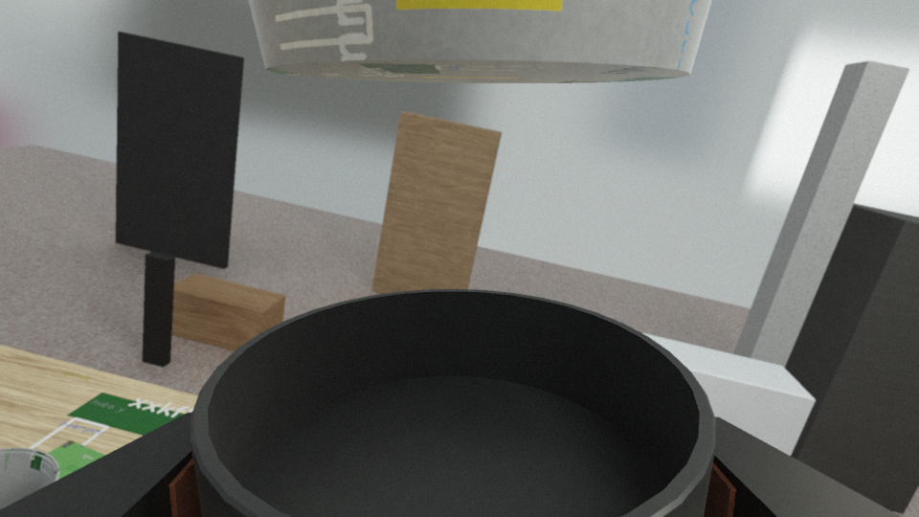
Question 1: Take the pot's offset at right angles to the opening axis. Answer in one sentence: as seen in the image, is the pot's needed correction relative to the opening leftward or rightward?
Its needed correction is leftward.

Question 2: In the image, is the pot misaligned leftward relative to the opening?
No

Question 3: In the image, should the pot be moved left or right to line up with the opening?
Left

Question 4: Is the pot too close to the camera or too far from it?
Too far

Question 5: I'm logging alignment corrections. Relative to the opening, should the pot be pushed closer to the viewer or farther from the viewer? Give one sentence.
It should be pushed closer to the viewer.

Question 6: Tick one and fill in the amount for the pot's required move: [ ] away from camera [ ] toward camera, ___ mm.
Toward camera, 4.6 mm
